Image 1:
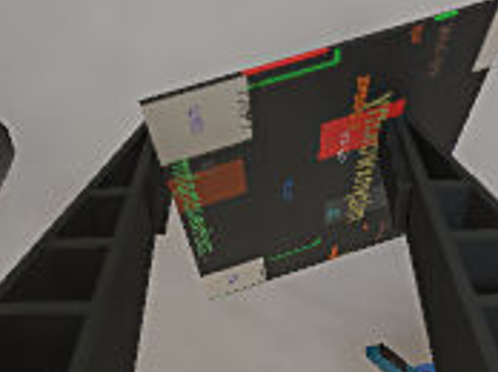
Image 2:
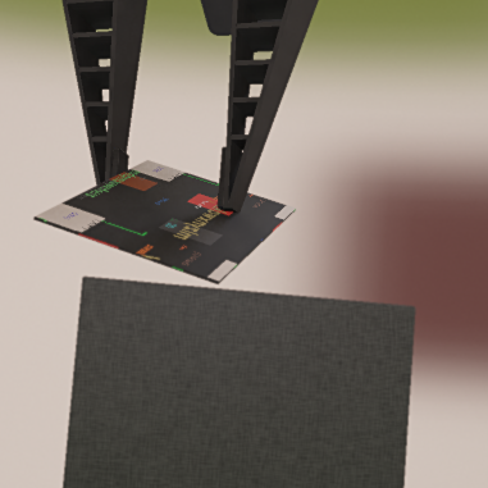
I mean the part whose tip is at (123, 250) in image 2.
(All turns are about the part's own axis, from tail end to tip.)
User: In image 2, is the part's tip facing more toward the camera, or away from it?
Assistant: toward

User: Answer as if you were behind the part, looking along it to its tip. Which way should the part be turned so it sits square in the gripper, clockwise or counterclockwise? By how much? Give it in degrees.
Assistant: 18 degrees clockwise
